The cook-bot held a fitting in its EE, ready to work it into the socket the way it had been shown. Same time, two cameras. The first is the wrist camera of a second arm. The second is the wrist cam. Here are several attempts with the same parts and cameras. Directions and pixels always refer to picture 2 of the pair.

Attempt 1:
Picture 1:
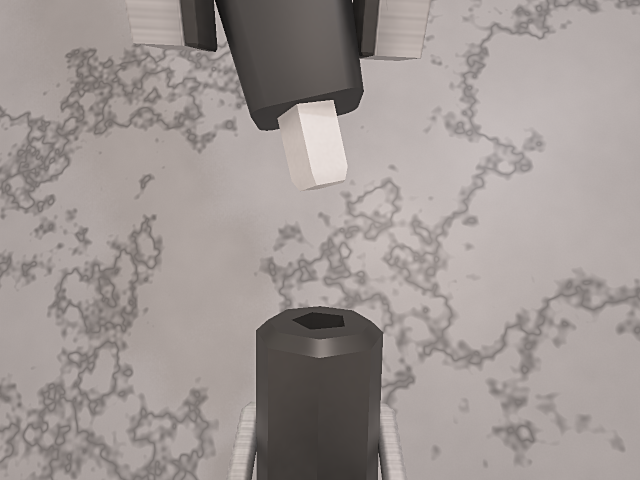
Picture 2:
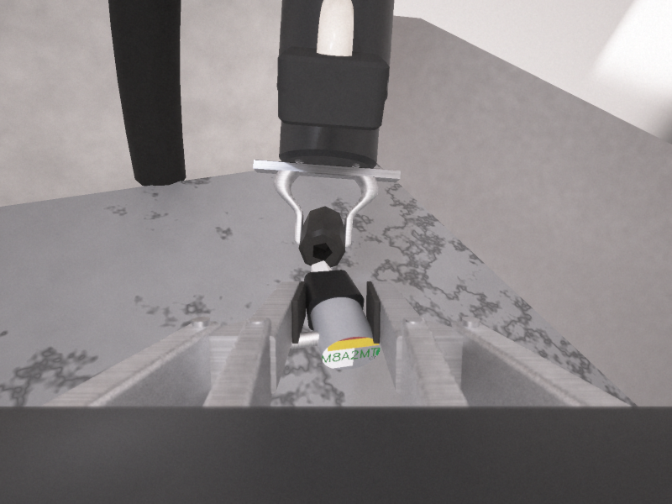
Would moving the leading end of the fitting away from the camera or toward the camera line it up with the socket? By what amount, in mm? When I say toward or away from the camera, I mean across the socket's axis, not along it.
Away, 4.7 mm

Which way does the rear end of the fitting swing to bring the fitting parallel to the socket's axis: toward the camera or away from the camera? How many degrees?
Toward, 1 degree

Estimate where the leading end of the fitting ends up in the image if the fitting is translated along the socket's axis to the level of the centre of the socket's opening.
[321, 244]

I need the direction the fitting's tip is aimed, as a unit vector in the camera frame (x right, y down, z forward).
[-0.23, -0.48, 0.84]

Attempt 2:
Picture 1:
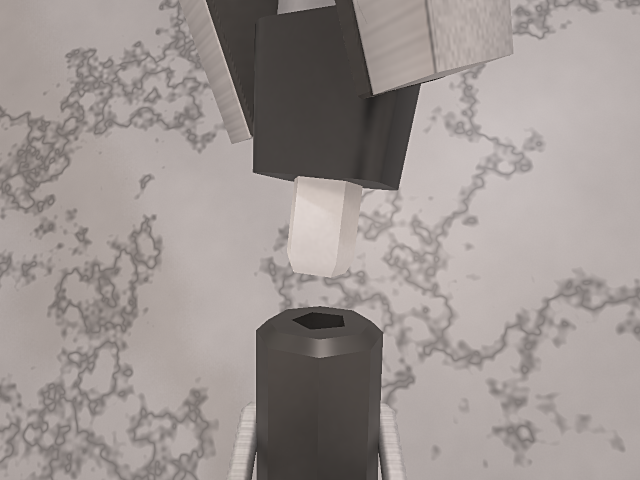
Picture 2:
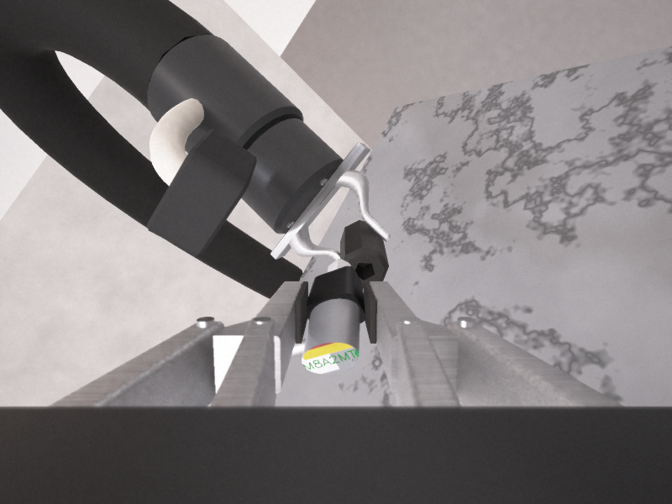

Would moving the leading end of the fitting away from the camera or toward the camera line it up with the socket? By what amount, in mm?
Away, 12.1 mm

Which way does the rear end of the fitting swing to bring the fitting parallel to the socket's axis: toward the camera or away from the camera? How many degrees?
Toward, 4 degrees

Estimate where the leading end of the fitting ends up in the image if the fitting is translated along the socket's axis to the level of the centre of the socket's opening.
[340, 252]

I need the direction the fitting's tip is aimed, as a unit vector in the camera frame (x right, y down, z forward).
[0.07, -0.54, 0.84]

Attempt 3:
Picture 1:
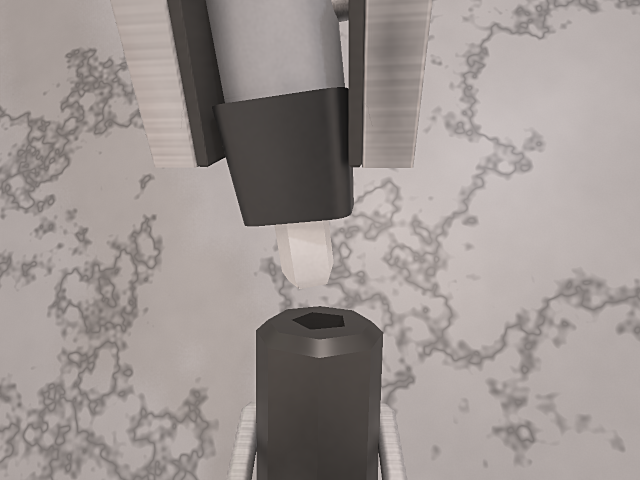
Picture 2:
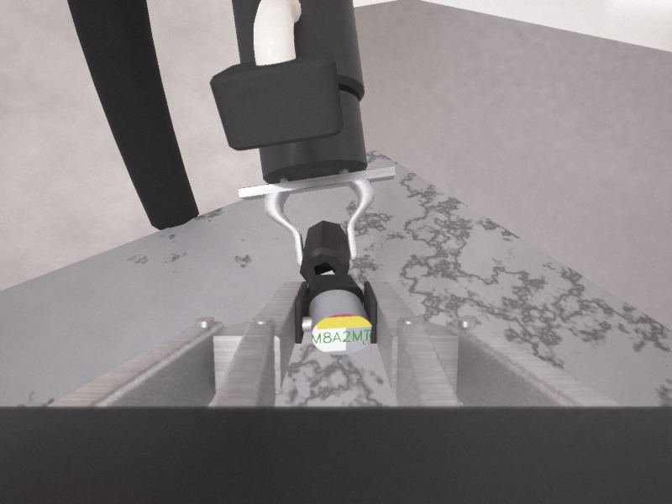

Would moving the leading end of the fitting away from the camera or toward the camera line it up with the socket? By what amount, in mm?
Away, 0.5 mm

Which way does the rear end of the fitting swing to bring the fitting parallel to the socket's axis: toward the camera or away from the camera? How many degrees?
Away, 12 degrees

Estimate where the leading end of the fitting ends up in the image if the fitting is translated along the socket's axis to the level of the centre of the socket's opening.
[328, 271]

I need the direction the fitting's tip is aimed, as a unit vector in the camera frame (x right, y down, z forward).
[-0.11, -0.25, 0.96]

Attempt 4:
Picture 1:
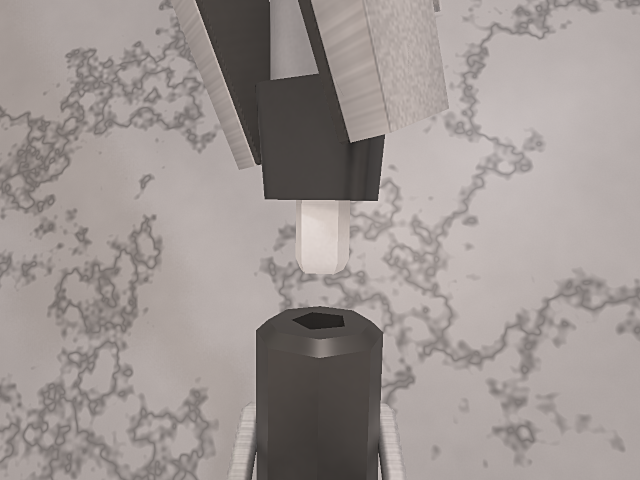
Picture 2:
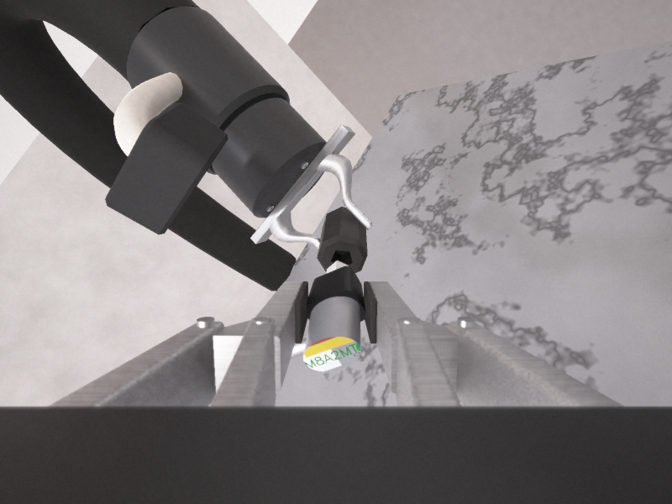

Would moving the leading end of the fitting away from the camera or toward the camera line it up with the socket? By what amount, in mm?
Away, 1.0 mm

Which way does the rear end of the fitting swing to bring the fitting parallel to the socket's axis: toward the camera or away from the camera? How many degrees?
Away, 1 degree

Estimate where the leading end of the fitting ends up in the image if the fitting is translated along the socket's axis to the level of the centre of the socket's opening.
[339, 257]

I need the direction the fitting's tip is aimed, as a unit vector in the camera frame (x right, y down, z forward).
[0.05, -0.49, 0.87]
